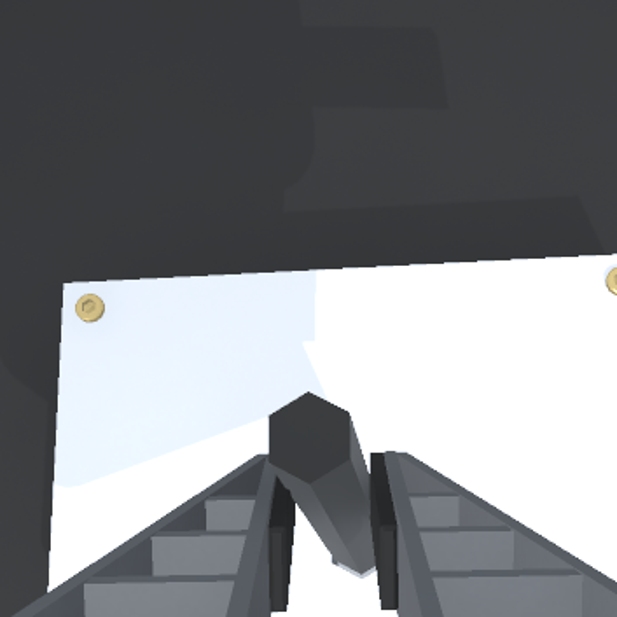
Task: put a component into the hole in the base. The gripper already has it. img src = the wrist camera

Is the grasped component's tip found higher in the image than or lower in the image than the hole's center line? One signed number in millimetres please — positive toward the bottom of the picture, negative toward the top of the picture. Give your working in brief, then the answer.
Lower end at (360, 543), hole at (361, 544)
Gap along the axis ≈ 1.4 mm
Pushed straight in, it lands at (361, 544)
Its miss has a component of 0.9 px toward the bottom of the picture
Scale that way ≈ 5.84 px/mm
Offset = 0.9 / 5.84 = 0.2 mm
Answer: 0.2
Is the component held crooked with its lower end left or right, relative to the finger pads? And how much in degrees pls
right, 6°
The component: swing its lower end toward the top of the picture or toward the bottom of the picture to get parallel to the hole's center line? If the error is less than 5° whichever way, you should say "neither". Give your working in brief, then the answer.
Lower end at (360, 543)
50 mm back along its center line: (331, 482)
If it were straight, that would be at (337, 495)
The difference has a component of 12.7 px toward the top of the picture
At about 7.7 px/mm, that's 12.7 / 7.7 = 1.6 mm
Its upper end leans asin(1.6 / 50) = 2° that way, so its lower end points toward the bottom of the picture
Answer: neither
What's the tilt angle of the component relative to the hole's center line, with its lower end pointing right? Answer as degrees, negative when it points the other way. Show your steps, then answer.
Lower end at (360, 543)
50 mm back along its center line: (331, 482)
If it were straight, that would be at (337, 495)
The difference has a component of 6.6 px left
At about 7.73 px/mm, that's 6.6 / 7.73 = 0.9 mm
Its upper end leans asin(0.9 / 50) = 1° that way, so its lower end points right
Answer: 1
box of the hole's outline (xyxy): [330, 510, 392, 577]
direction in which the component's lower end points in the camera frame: [0.09, 0.32, 0.94]
